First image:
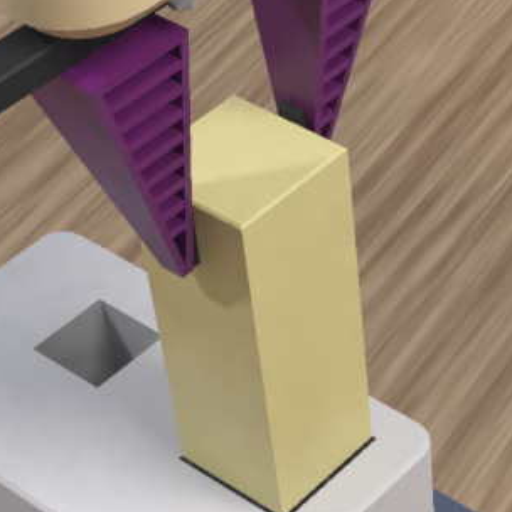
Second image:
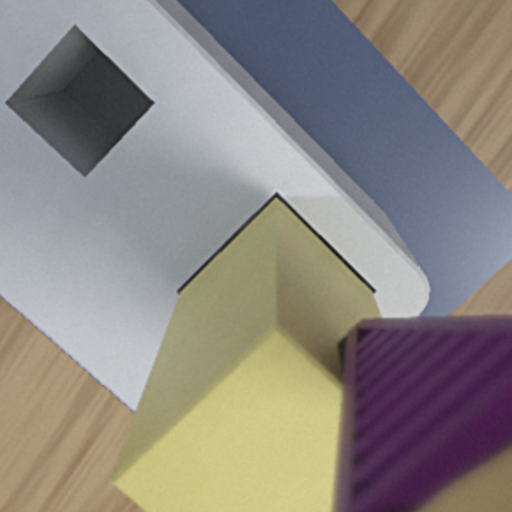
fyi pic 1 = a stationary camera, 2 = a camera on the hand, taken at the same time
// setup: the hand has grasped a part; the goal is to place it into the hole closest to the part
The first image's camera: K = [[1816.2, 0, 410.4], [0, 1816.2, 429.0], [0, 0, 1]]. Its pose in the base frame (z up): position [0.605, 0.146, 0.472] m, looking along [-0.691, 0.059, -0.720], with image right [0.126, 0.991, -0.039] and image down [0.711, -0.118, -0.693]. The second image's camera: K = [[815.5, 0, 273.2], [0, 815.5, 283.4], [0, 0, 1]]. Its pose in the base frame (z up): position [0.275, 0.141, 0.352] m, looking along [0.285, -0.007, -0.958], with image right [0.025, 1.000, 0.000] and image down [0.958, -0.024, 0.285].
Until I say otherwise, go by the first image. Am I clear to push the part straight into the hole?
Yes. It's lined up and straight, so slide it straight in.
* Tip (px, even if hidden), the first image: [277, 447]
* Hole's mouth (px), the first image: [277, 448]
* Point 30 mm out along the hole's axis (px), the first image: [264, 350]
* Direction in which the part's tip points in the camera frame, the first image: [0.04, 0.69, 0.72]
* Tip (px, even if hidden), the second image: [276, 291]
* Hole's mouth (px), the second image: [276, 291]
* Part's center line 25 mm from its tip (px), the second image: [276, 330]
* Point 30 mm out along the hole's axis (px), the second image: [277, 339]
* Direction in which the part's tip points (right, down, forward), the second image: [0.00, -0.29, 0.96]
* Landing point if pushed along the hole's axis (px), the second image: [276, 291]
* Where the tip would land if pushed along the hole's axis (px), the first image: [277, 448]
